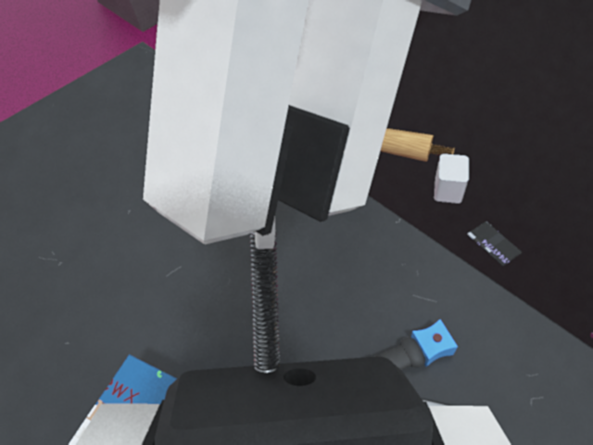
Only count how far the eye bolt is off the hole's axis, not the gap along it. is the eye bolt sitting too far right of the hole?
no

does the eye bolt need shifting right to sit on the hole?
yes
